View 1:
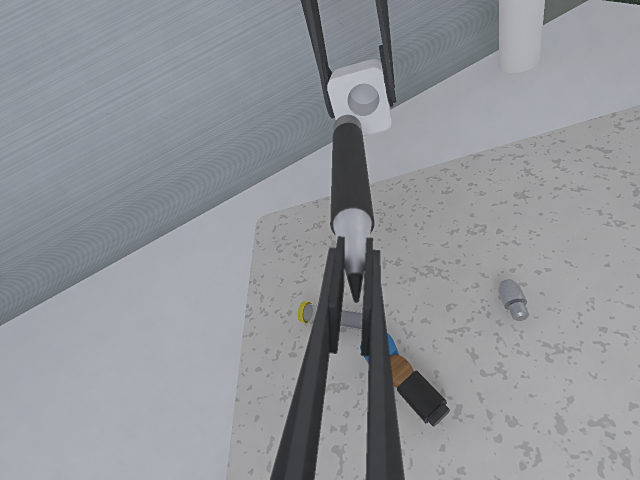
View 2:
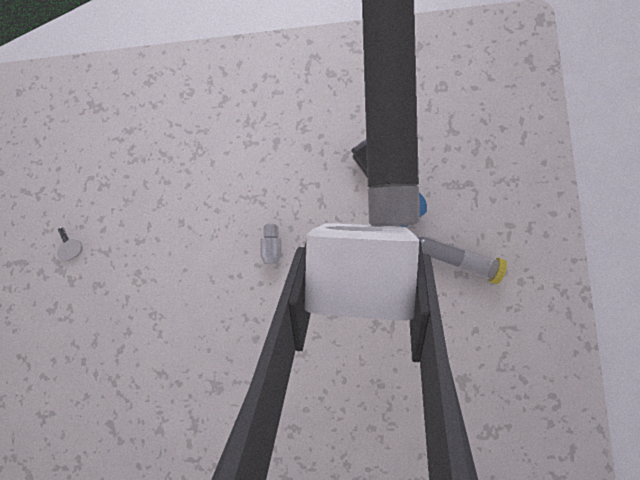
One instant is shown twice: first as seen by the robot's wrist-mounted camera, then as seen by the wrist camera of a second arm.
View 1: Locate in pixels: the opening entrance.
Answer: (363, 100)
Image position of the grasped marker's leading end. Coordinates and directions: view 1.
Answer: (347, 128)
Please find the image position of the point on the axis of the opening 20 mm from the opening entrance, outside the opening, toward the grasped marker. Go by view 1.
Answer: (362, 112)
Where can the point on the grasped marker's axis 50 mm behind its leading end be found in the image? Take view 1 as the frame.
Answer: (349, 168)
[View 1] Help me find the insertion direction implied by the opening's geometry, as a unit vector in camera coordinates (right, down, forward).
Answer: [0.12, -0.61, 0.79]
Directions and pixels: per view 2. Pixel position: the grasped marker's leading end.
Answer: (394, 225)
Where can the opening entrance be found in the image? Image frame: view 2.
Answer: (354, 228)
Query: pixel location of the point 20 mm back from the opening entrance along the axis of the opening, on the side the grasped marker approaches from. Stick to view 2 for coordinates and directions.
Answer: (357, 162)
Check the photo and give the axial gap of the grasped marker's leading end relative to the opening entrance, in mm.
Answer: 0.8 mm
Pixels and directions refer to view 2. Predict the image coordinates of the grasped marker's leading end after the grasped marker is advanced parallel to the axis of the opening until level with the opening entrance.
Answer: (393, 227)
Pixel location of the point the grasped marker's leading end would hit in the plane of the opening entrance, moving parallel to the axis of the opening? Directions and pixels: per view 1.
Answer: (347, 127)
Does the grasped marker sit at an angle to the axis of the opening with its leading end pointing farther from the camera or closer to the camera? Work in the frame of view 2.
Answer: Closer
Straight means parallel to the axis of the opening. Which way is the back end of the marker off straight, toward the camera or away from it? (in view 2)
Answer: Away from the camera, by 2°.
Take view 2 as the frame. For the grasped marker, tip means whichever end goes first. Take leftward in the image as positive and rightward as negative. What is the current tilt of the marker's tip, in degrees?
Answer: -5°
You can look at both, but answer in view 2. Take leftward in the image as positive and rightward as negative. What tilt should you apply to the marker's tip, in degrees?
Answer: 5°
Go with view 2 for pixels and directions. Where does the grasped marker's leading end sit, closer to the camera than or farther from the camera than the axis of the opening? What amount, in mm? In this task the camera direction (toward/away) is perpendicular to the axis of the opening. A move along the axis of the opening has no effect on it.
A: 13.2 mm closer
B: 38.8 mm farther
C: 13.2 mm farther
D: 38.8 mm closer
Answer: C
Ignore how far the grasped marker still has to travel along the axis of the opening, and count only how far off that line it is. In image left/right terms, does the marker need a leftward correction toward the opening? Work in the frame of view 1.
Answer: No
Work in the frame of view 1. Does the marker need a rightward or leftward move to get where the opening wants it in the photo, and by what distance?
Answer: Rightward, 6.8 mm
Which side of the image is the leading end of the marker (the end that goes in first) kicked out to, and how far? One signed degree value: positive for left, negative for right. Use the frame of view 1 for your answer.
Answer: 5°
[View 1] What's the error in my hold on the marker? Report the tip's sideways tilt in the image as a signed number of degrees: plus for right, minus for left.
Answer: -5°
